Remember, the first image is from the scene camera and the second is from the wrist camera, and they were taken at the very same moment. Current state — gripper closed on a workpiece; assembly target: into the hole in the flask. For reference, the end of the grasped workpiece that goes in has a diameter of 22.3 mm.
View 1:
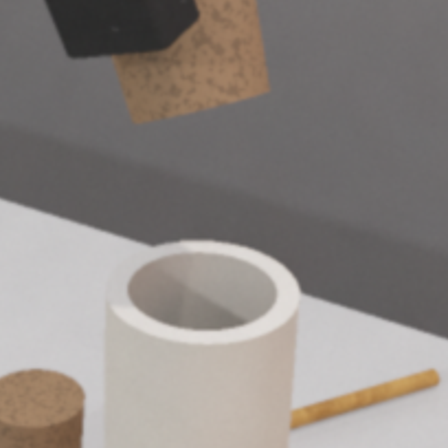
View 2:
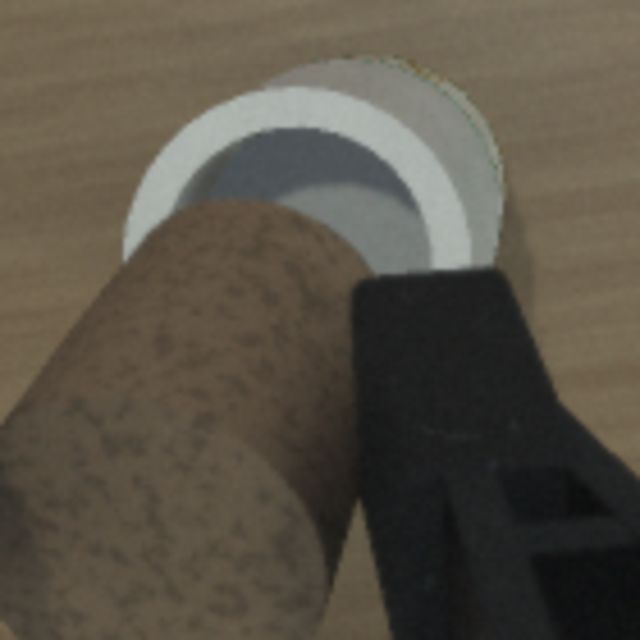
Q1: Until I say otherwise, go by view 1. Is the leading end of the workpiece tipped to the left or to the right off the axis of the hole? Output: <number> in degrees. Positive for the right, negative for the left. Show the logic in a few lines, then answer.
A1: Leading end at [201, 107]
10 mm back along its center line: [185, 38]
If it were straight, that would be at [204, 42]
The difference has a component of 19.2 px to the left
At about 7.04 px/mm, that's 19.2 / 7.04 = 2.7 mm
Its tail end leans asin(2.7 / 10) = 16° that way, so its leading end points to the right
Answer: 16
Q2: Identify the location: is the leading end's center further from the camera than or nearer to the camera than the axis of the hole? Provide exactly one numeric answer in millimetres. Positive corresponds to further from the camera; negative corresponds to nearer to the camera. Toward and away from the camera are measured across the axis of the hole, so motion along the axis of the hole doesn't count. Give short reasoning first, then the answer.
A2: Leading end at [201, 107], hole at [202, 290]
Gap along the axis ≈ 30.3 mm
Pushed straight in, it lands at [194, 287]
Its miss has a component of 2.3 px further from the camera
Scale that way ≈ 3.43 px/mm
Offset = 2.3 / 3.43 = 0.7 mm
Answer: 0.7
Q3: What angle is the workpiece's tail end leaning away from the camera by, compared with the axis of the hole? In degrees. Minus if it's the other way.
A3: 23
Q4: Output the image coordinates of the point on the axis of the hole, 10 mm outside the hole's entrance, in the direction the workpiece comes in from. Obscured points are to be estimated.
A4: [204, 232]
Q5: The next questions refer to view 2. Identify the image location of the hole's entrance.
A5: [295, 262]
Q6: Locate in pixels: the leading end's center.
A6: [257, 321]
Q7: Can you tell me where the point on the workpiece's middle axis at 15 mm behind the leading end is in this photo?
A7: [197, 443]
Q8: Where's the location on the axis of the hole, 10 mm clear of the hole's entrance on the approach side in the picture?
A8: [283, 274]
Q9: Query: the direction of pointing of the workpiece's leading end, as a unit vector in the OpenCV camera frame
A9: [0.25, -0.41, 0.88]
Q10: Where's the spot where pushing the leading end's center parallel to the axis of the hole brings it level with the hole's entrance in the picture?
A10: [297, 279]
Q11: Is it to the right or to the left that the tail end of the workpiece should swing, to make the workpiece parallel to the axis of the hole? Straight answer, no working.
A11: right
